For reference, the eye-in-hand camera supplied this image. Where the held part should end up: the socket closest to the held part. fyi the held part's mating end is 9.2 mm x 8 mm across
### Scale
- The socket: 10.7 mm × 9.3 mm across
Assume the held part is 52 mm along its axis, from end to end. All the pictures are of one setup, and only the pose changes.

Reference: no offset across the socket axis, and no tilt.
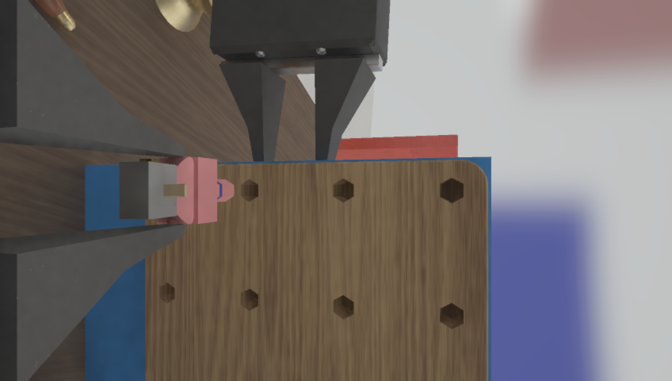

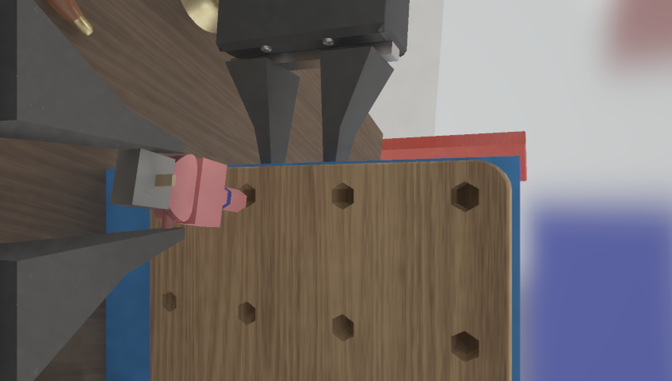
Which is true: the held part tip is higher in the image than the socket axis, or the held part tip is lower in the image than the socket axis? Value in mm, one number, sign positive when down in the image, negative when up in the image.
2.5

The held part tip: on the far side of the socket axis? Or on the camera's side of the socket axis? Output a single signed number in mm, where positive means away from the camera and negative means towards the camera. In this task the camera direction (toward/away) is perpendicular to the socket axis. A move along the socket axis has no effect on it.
-2.1

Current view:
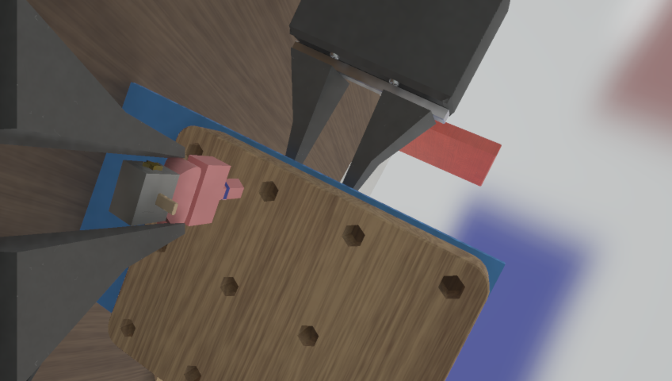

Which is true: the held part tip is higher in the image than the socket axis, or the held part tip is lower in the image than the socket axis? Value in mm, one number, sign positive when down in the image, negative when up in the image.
-1.3

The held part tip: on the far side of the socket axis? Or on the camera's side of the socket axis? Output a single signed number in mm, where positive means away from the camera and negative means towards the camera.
2.9

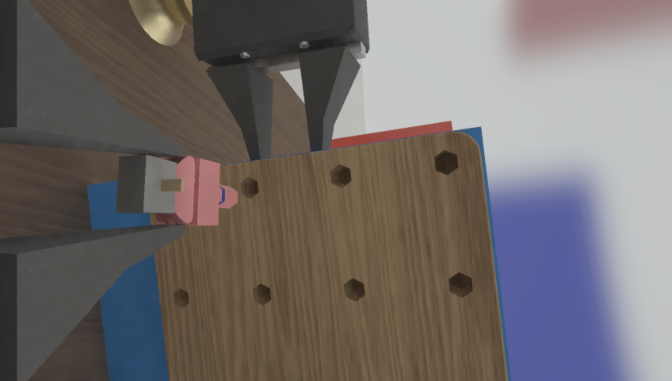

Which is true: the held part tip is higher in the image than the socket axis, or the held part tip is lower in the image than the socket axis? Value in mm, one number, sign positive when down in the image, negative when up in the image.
3.7

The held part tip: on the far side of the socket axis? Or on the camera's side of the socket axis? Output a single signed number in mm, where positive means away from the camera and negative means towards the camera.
-3.4

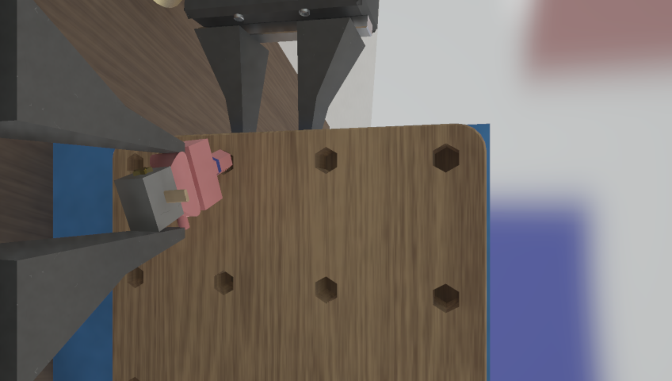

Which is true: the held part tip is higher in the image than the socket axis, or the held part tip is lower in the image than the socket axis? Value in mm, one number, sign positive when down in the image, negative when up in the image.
-1.1

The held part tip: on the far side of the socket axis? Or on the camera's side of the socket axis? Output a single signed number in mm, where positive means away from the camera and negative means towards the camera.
-1.5

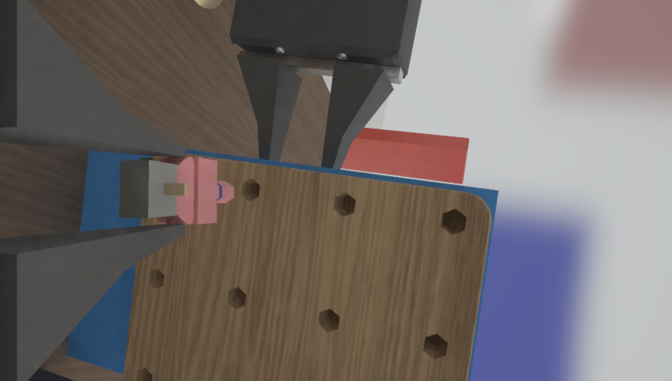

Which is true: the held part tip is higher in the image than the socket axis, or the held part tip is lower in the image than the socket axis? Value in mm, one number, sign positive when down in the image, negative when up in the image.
1.0

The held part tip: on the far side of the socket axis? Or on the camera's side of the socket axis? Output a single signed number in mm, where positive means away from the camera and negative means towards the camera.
1.7

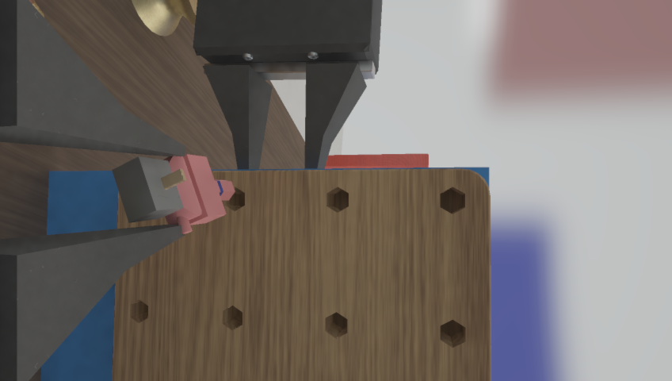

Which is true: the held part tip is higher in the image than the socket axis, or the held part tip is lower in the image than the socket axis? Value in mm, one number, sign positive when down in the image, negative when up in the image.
-3.6

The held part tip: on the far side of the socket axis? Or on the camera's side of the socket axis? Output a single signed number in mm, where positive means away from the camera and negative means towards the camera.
1.4

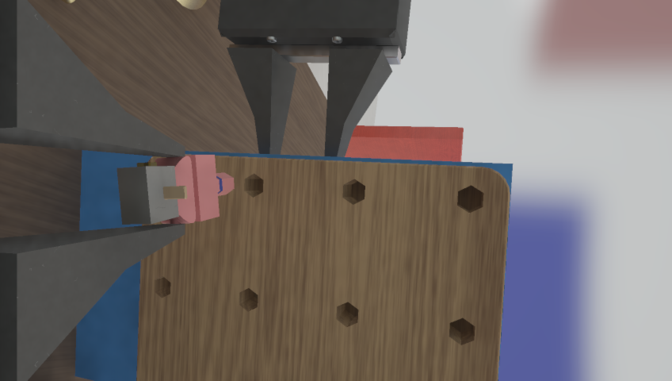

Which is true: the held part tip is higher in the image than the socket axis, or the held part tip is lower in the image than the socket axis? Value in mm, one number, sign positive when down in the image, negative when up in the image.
-1.0

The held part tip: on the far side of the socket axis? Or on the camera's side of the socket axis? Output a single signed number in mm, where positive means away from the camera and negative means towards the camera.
7.1
